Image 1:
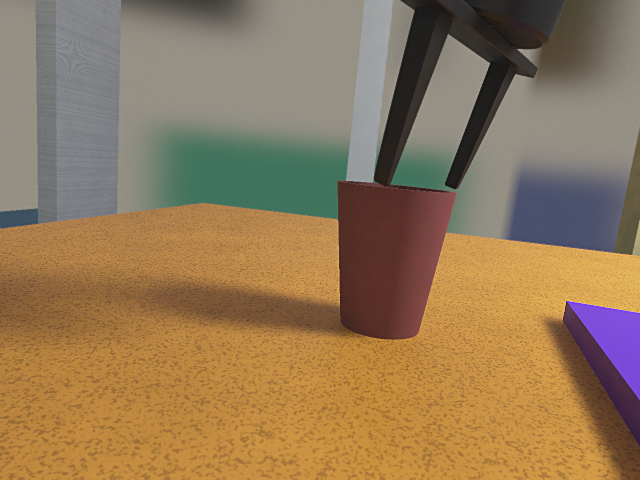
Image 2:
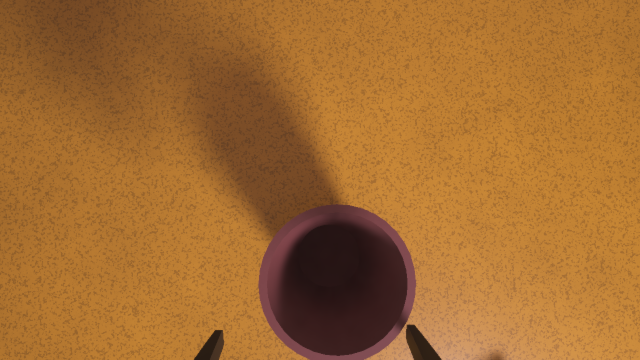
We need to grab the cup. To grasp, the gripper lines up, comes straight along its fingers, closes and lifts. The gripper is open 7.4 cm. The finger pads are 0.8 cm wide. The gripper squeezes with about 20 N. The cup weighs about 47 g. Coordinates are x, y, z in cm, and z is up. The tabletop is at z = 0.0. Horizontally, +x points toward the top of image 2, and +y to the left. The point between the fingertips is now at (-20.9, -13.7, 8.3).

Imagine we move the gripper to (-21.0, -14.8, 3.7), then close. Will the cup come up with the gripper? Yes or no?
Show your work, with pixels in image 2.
Open fingertips: (266, 305) and (404, 301)
Their height above the table: 3.7 cm
Way in: clear.
The fingers overlap it by 4.5 cm from their tips.
They meet a corner or a slope.
That's too steep for friction to hold.
Answer: No

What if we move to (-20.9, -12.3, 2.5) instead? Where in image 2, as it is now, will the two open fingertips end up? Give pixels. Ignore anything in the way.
(223, 298) and (354, 294)

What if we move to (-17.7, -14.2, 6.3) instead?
(245, 249) and (404, 245)

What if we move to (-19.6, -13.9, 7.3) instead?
(234, 296) and (404, 292)

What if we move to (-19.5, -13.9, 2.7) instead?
(253, 274) and (384, 270)

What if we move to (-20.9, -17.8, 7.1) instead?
(324, 326) and (491, 321)

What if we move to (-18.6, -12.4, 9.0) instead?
(185, 283) and (376, 278)
